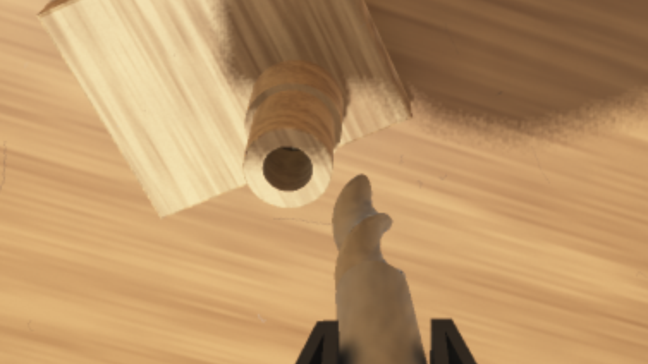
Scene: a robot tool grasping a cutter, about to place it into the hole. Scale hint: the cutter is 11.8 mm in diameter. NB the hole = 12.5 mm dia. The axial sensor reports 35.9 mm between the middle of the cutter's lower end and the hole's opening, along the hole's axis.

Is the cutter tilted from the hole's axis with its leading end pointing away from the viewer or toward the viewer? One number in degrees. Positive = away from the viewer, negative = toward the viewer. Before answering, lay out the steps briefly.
If it were straight, the cutter would be seen about 29° from end-on
It's seen about 17° from end-on
Its back end leans 29 - 17 = 12° toward the viewer, so its leading end points away from the viewer
So: 12

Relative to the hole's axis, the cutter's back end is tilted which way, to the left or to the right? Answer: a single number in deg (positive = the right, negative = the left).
1

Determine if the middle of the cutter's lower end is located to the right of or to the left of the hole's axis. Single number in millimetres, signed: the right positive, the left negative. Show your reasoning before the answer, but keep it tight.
Leading end at (358, 200), hole at (287, 169)
Gap along the axis ≈ 35.9 mm
Pushed straight in, it lands at (358, 129)
Its miss has a component of 67.8 px to the right
Scale that way ≈ 4.09 px/mm
Offset = 67.8 / 4.09 = 16.6 mm
So: 16.6

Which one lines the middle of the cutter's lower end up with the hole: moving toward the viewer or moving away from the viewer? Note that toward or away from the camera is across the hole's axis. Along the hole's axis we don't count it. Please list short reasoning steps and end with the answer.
Leading end at (358, 200), hole at (287, 169)
Gap along the axis ≈ 35.9 mm
Pushed straight in, it lands at (358, 129)
Its miss has a component of 44.1 px toward the viewer
Scale that way ≈ 3.68 px/mm
Offset = 44.1 / 3.68 = 12.0 mm
So: away
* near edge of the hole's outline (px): (288, 146)
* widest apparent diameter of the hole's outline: 51 px
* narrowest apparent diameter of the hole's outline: 45 px
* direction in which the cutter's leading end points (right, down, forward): [-0.06, -0.24, 0.97]
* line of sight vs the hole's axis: 27°
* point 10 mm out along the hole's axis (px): (285, 188)
